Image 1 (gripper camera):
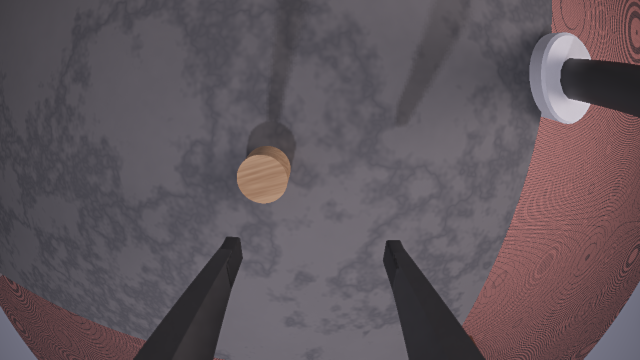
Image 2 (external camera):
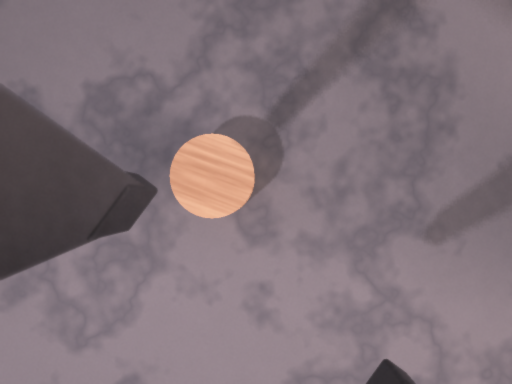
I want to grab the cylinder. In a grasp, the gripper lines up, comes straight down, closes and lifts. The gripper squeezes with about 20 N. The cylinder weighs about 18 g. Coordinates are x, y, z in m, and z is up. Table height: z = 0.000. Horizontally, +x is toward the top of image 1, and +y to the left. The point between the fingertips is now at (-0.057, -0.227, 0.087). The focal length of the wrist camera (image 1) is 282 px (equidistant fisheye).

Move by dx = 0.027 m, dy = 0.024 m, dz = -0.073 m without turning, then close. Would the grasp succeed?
Yes

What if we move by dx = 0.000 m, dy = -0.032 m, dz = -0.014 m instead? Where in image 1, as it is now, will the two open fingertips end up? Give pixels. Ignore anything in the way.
(298, 236) and (427, 235)

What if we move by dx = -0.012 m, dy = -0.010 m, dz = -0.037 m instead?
(269, 233) and (385, 234)
